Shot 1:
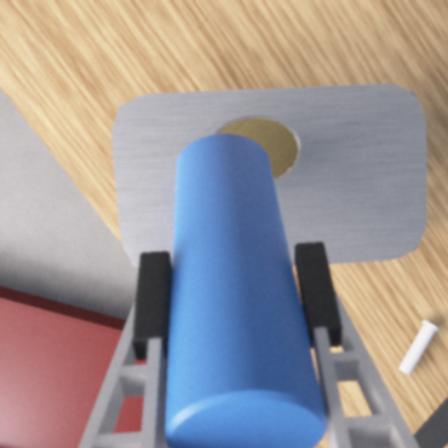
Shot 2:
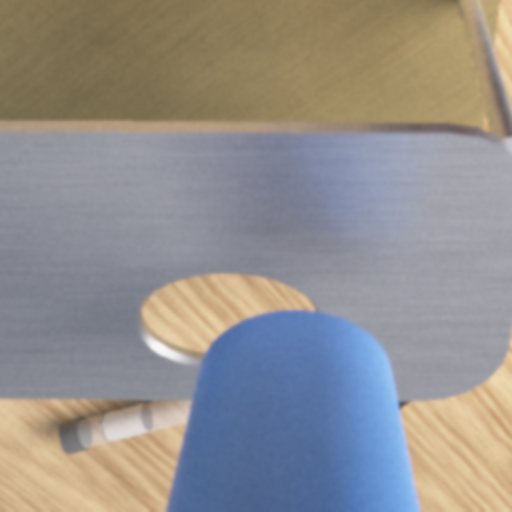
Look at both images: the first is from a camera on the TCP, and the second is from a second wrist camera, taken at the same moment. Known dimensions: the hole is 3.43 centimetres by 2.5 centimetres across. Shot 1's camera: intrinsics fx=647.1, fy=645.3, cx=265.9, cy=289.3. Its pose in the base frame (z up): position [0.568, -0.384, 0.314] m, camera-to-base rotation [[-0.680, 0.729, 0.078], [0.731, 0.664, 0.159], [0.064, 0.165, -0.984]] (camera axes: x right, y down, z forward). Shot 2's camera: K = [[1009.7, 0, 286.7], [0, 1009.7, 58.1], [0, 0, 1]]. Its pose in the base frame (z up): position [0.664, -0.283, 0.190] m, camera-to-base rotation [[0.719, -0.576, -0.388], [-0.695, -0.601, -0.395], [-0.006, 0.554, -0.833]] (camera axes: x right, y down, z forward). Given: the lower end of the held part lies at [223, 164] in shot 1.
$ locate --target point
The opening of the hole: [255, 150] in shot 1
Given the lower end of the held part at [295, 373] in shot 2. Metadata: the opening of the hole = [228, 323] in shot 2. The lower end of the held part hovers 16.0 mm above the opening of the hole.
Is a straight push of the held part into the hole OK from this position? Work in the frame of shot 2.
Not yet. Swing the held part's back end 26.9 deg away from the viewer, pivoting on its leading end. Shift the held part 12.6 mm to the left and 5.5 mm away from the viewer. Then slide it straight in.
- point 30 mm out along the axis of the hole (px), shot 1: [259, 146]
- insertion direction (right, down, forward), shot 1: [-0.06, -0.17, 0.98]
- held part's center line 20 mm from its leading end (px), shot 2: [294, 427]
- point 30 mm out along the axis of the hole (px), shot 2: [219, 460]
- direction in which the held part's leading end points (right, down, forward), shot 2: [0.02, -0.12, 0.99]
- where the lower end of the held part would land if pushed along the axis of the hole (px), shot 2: [295, 305]
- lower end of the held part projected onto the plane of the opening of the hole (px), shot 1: [223, 165]

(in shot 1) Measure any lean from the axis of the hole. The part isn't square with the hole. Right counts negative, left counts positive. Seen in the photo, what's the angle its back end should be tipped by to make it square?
2.0°

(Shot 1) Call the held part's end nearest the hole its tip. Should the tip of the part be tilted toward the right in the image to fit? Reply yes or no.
yes
